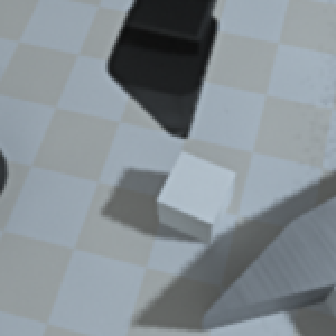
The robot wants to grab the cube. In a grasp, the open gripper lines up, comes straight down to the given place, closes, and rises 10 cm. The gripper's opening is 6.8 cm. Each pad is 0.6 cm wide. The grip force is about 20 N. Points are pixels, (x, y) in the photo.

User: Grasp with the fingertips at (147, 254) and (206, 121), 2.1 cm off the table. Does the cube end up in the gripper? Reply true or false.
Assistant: true
